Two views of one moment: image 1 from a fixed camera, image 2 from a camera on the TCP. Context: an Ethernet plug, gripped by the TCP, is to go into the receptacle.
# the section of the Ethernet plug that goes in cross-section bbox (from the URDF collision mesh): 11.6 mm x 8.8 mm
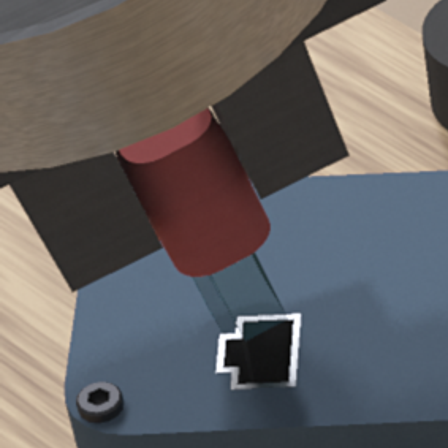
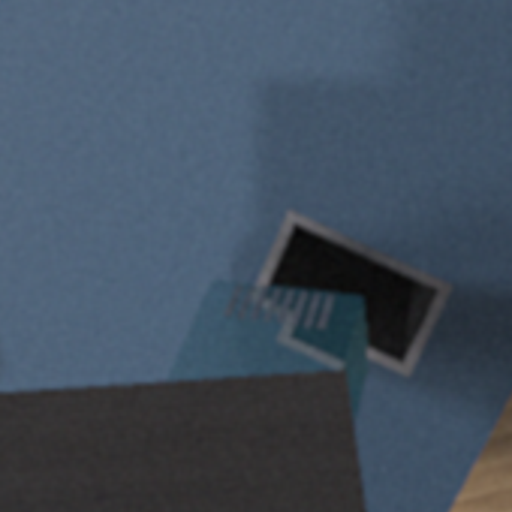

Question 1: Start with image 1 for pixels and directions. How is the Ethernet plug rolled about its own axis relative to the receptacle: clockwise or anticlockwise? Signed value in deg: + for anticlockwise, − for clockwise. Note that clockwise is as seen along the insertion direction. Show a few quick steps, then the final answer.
Across its tip, its midline runs from (224, 322) to (281, 292)
Matched to the receptacle, that would run from (223, 313) to (283, 300)
So it's rolled about 25° anticlockwise
Final answer: +25

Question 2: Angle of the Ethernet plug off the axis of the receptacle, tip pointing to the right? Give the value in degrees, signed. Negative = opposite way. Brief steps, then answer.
Tip at (253, 307)
30 mm back along its center line: (175, 153)
If it were straight, that would be at (223, 148)
The difference has a component of 47.9 px to the left
At about 7.68 px/mm, that's 47.9 / 7.68 = 6.2 mm
Its rear end leans asin(6.2 / 30) = 12° that way, so its tip points to the right
Final answer: +12

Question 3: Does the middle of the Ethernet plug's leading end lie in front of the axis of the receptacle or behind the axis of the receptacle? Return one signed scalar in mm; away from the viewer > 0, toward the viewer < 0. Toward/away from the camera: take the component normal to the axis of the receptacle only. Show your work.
Image 1: tip at (253, 307), receptacle at (266, 351)
Image 2: tip at (290, 321), receptacle at (349, 292)
Let g be the gap along the axis, d the offset away from image 1's camera, and s the offset to the right in image 1
s ≈ -0.6 mm
In image 1 it looks 6.4 mm out along the axis: 0.7 g + 0.71 d = 6.4
In image 2 it looks -3.8 mm across the axis (right is positive): -1.0 d - 0.01 s = -3.8
Solving: g = 5.3 mm, d = 3.8 mm
Final answer: +3.8
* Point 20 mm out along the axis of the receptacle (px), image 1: (246, 249)
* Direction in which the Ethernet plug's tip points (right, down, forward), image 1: [0.22, 0.67, 0.71]
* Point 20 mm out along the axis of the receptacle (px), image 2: (313, 453)
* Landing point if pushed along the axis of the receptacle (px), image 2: (301, 286)
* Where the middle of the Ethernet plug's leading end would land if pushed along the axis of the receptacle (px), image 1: (258, 333)

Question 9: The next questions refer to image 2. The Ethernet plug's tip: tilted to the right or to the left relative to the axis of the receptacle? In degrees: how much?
2 degrees right
